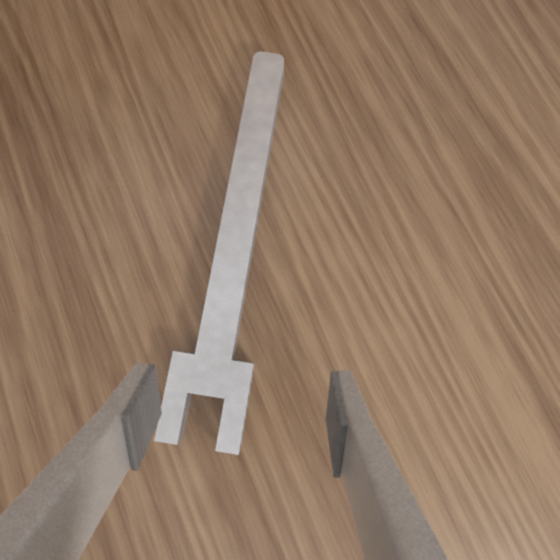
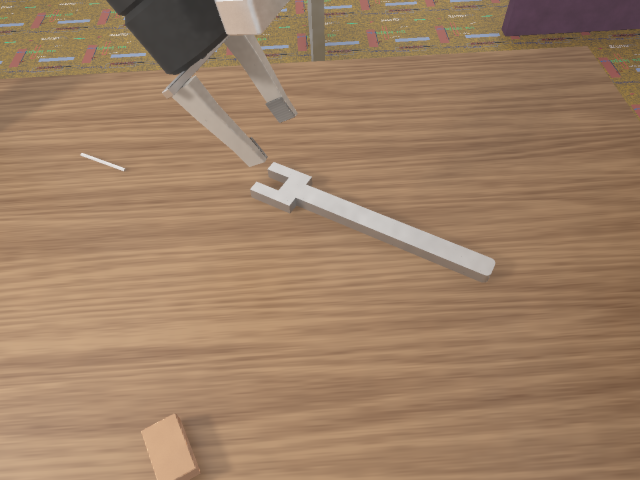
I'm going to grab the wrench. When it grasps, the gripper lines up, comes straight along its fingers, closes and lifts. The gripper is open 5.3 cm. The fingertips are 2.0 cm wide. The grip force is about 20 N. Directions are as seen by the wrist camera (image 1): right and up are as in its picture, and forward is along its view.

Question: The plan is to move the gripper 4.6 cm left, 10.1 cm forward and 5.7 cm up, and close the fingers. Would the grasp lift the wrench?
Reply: No

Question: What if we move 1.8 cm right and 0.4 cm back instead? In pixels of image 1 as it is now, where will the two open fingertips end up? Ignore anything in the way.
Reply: (214, 392) and (388, 399)

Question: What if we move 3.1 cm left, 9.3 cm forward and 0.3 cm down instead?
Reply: (159, 344) and (252, 347)

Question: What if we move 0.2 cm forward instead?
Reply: (161, 387) and (327, 393)

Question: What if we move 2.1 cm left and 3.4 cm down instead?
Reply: (93, 497) and (262, 503)
